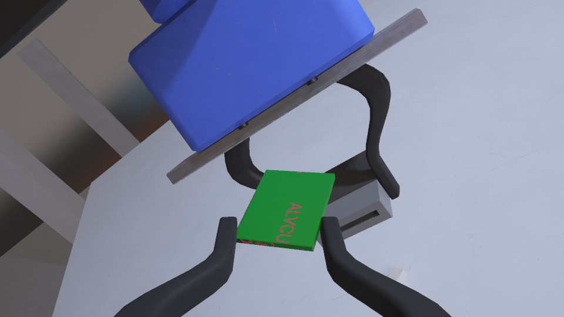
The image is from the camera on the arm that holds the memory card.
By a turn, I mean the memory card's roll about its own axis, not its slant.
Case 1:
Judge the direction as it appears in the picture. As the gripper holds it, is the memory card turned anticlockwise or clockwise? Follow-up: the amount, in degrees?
Anticlockwise, 11 degrees
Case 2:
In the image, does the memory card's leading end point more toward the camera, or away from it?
Away
